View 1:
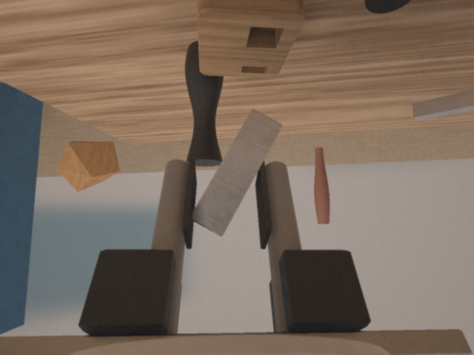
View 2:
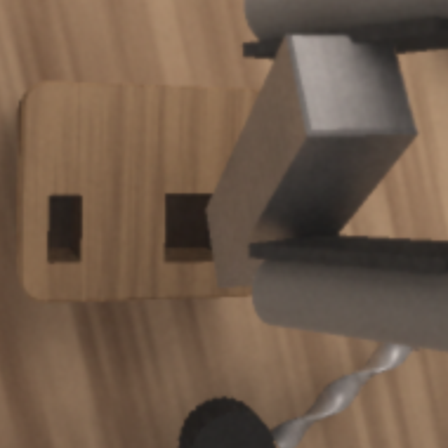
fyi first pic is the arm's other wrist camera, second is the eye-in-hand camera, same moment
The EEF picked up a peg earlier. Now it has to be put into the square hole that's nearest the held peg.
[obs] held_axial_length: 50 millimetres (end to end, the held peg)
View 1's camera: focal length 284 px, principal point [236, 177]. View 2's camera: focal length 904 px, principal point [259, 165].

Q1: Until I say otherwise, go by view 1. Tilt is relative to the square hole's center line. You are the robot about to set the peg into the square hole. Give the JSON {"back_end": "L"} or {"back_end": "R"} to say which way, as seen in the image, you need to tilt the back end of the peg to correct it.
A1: {"back_end": "R"}

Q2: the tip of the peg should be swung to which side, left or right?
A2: left

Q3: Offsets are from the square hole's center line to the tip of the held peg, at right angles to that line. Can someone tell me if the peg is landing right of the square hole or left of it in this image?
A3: It's landing left of it.

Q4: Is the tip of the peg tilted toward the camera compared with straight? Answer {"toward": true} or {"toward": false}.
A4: {"toward": false}

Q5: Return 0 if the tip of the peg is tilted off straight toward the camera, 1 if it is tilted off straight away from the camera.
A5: 1

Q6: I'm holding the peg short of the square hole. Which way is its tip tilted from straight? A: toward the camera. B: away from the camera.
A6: B
